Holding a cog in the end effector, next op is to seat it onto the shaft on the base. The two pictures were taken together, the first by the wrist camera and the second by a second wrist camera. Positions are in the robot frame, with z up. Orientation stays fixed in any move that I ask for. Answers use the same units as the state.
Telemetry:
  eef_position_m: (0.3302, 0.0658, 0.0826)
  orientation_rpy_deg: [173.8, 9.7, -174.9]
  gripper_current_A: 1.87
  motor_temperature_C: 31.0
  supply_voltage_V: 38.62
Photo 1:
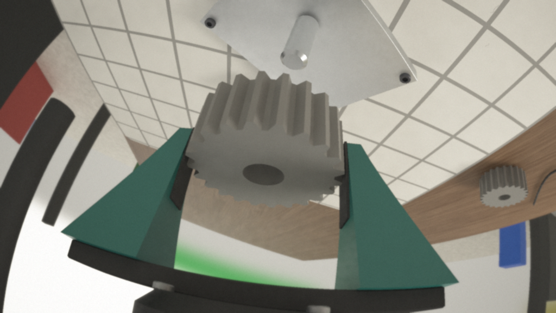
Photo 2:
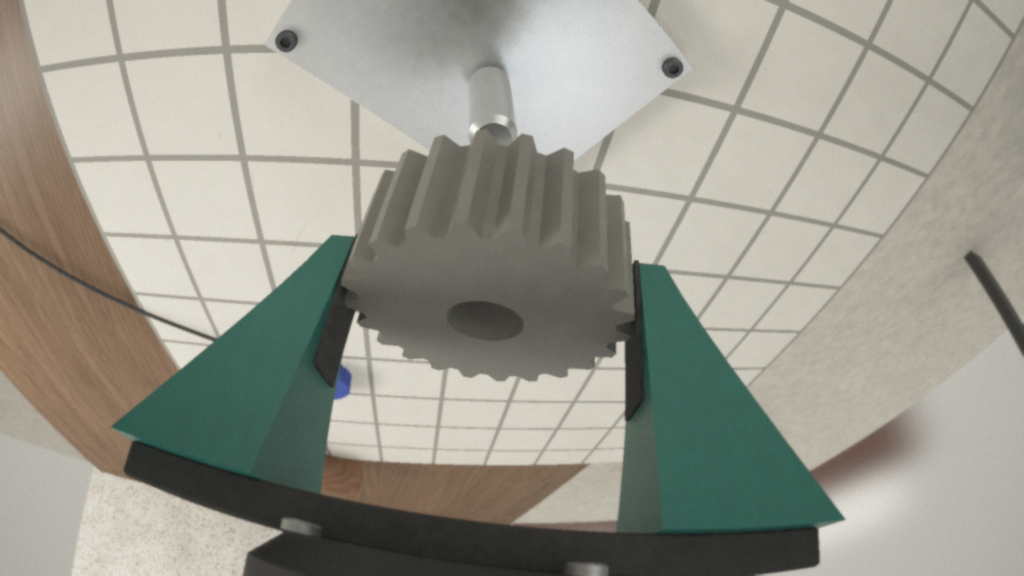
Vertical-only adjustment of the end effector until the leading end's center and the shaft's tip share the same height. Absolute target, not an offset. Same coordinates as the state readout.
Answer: (0.3302, 0.0658, 0.0474)
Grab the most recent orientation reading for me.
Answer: [173.8, 9.7, -174.9]
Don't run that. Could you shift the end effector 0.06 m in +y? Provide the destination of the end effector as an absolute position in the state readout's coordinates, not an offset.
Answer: (0.3302, 0.1258, 0.0826)
